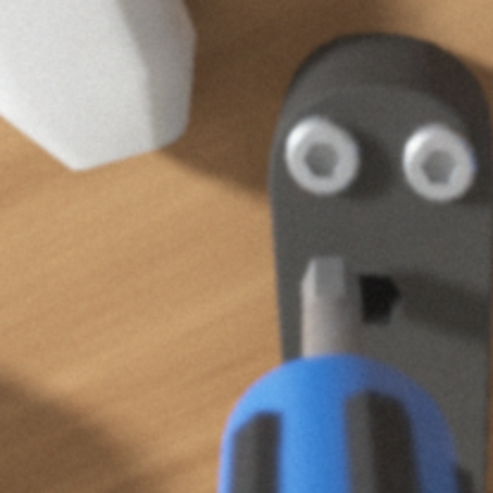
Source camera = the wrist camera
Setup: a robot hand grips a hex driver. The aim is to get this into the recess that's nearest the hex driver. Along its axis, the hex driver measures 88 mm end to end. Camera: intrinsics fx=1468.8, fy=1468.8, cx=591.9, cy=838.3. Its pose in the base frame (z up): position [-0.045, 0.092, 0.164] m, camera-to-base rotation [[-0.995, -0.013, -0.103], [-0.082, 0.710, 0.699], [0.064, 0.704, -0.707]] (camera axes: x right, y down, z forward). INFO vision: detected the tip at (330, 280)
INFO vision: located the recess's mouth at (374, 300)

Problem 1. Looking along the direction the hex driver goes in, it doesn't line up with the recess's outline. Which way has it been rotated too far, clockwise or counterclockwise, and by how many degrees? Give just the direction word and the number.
counterclockwise 5

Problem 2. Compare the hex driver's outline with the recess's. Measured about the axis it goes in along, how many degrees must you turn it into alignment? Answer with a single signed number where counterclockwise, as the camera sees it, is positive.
-5 degrees

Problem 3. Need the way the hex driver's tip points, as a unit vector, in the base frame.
[0.08, 0.07, -0.99]

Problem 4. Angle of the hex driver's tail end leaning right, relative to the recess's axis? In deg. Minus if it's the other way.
4

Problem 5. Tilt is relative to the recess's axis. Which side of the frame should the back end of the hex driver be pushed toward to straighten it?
Left

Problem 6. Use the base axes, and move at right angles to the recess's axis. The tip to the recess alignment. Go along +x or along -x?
-x

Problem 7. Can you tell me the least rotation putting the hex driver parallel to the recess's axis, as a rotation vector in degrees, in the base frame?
[-4, 5, 0]

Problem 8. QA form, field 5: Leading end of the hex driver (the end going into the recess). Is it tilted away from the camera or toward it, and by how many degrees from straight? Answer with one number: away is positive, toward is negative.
5°

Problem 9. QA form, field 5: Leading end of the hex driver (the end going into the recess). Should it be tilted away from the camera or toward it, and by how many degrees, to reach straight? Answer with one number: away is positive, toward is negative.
-5°

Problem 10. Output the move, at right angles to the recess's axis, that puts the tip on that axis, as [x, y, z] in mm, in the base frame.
[-3.7, 3.0, 0.0]

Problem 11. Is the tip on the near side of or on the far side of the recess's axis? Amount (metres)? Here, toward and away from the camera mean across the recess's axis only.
near side, 0.0025 m

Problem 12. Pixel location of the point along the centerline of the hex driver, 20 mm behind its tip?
(335, 373)

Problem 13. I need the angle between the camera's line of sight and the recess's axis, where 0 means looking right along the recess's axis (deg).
25 degrees

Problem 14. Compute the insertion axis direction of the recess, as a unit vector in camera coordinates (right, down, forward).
[-0.06, -0.70, 0.71]

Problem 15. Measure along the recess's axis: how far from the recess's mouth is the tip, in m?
0.0031 m

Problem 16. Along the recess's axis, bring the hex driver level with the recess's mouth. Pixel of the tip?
(332, 265)

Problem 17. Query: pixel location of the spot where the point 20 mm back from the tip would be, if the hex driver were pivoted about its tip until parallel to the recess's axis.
(314, 391)
